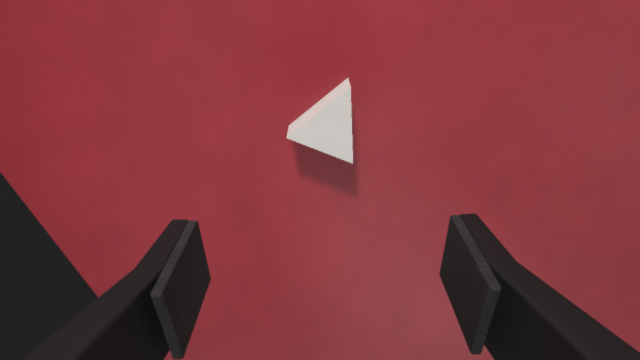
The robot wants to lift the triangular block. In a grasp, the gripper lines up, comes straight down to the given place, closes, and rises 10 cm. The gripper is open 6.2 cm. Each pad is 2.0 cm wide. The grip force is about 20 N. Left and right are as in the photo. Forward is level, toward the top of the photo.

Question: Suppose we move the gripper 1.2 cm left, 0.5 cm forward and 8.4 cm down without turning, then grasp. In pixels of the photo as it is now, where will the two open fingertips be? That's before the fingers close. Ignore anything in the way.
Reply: [226, 120] and [363, 117]

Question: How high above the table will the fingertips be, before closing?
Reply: 0.6 cm

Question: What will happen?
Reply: It's held firmly, and lifts cleanly.
